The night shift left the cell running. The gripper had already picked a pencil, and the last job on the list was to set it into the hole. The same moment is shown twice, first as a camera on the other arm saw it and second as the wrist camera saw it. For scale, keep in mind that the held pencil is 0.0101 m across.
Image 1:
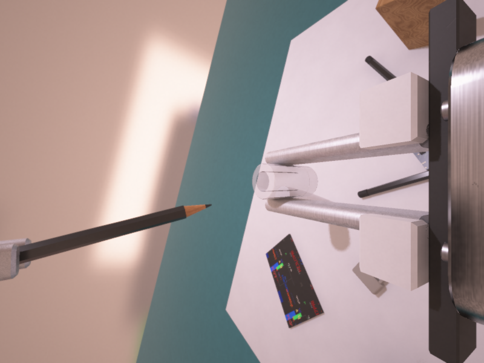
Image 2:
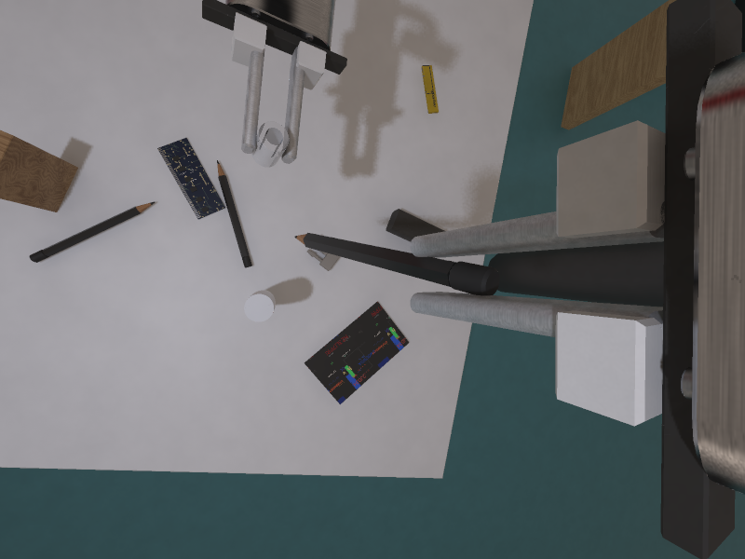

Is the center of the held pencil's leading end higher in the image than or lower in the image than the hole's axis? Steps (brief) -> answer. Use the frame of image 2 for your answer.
Leading end at (295, 236), hole at (274, 136)
Gap along the axis ≈ 0.9 mm
Pushed straight in, it lands at (294, 236)
Its miss has a component of 97.9 px down in the image
Scale that way ≈ 1.54 px/mm
Offset = 97.9 / 1.54 = 63.6 mm
Final answer: Lower
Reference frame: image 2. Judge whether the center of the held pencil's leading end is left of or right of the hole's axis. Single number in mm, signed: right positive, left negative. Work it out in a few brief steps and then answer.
Leading end at (295, 236), hole at (274, 136)
Gap along the axis ≈ 0.9 mm
Pushed straight in, it lands at (294, 236)
Its miss has a component of 20.2 px right
Scale that way ≈ 1.57 px/mm
Offset = 20.2 / 1.57 = 12.9 mm
Final answer: 12.9
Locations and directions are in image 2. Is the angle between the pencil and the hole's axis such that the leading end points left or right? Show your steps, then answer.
Leading end at (295, 236)
50 mm back along its center line: (336, 246)
If it were straight, that would be at (320, 226)
The difference has a component of 17.3 px right
At about 1.79 px/mm, that's 17.3 / 1.79 = 9.7 mm
Its back end leans asin(9.7 / 50) = 11° that way, so its leading end points left
Final answer: Left
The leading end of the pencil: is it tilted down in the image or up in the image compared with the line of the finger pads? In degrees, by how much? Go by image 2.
Up, 11°
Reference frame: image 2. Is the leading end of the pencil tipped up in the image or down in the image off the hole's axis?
Up
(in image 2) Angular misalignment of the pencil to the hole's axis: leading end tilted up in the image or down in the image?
Up
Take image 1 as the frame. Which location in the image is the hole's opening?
(262, 181)
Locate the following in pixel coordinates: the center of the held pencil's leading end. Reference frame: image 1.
(211, 204)
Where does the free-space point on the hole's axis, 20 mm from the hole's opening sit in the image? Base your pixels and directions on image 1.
(229, 181)
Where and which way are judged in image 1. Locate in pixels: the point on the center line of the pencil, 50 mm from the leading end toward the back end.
(142, 223)
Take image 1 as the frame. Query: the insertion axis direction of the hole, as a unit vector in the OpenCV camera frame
[0.84, 0.00, 0.55]
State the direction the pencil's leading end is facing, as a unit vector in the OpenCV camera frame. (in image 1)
[0.90, -0.21, 0.37]
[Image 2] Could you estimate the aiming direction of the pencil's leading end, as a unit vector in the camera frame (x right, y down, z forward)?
[-0.62, -0.21, 0.75]
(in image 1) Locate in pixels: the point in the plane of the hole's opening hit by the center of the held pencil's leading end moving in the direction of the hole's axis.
(212, 204)
